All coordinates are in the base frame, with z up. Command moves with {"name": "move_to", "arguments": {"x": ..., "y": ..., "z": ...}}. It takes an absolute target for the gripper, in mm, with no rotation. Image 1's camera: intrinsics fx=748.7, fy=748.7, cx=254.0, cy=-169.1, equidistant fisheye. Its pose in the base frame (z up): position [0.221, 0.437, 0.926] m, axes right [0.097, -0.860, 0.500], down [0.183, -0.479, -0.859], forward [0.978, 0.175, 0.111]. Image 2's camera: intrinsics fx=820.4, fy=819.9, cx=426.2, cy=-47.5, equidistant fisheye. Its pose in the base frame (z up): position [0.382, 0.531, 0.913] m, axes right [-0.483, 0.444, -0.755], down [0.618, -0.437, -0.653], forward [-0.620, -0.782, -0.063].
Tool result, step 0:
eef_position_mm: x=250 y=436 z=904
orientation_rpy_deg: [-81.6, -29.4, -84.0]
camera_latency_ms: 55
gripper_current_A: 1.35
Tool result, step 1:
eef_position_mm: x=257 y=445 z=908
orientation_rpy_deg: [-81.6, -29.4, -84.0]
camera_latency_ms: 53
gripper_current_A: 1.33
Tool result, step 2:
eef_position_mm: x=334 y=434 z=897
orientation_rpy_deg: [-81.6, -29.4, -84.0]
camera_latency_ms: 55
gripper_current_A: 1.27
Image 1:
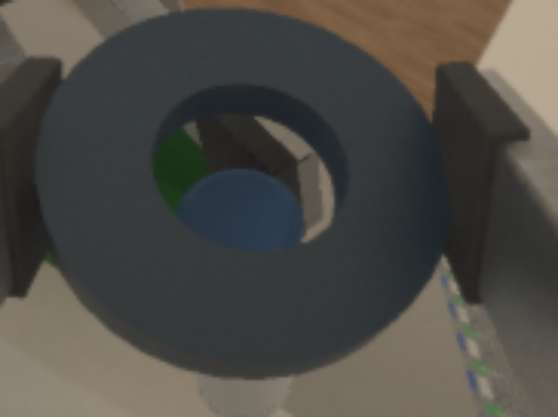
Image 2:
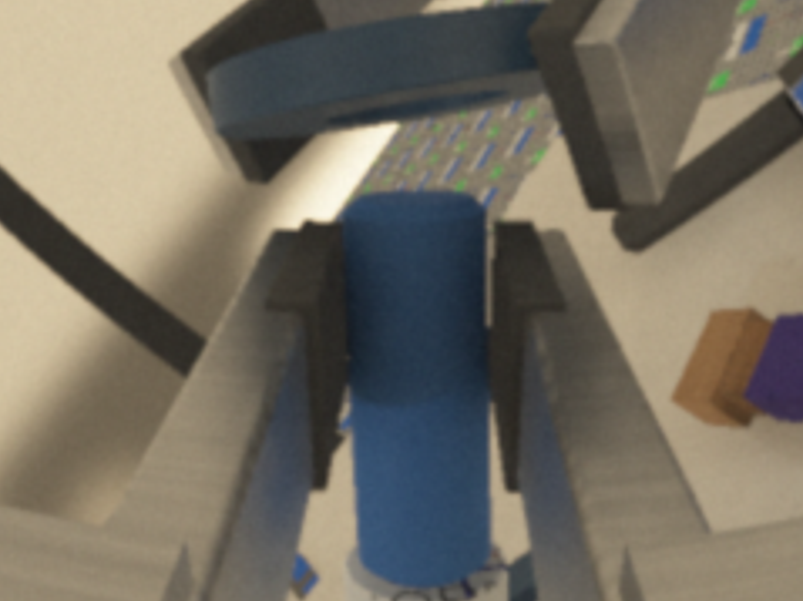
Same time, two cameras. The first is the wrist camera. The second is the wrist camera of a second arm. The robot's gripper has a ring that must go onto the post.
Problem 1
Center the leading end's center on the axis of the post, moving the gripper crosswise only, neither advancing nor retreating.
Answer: {"name": "move_to", "arguments": {"x": 335, "y": 435, "z": 898}}

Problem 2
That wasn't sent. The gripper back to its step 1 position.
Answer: {"name": "move_to", "arguments": {"x": 257, "y": 445, "z": 908}}

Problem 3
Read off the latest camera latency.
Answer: 55 ms
